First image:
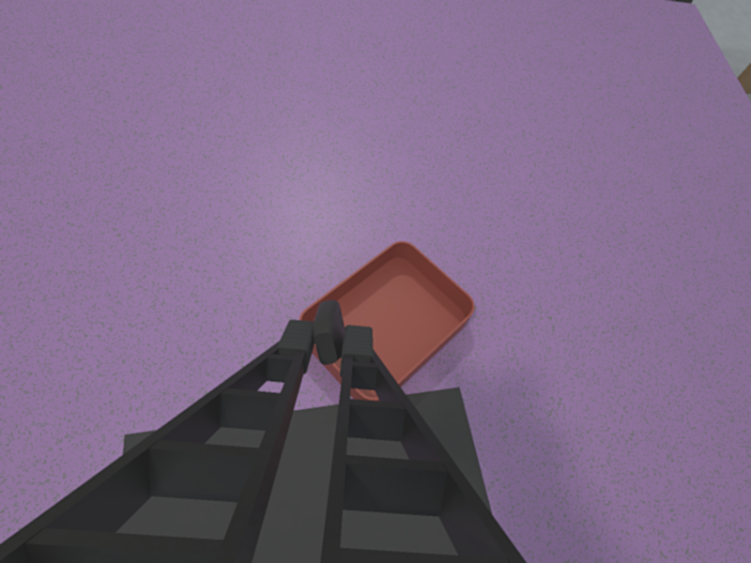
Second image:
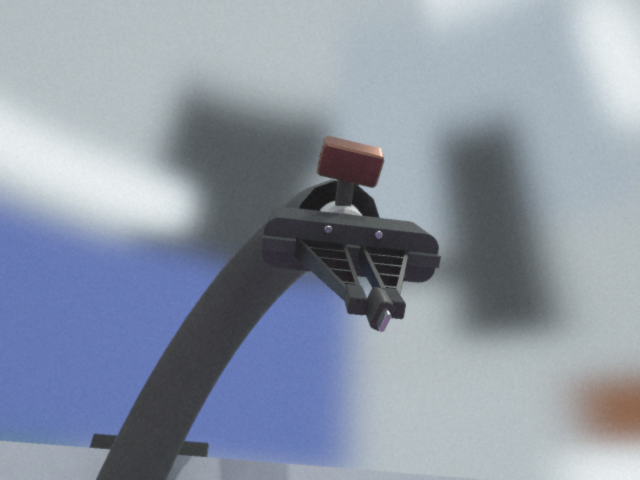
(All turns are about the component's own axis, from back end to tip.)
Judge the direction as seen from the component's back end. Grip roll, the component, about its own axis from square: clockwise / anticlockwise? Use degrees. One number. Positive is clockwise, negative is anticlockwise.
-17

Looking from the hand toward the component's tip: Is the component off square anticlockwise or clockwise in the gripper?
Anticlockwise

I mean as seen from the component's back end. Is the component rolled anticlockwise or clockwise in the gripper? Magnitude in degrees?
Anticlockwise, 17 deg
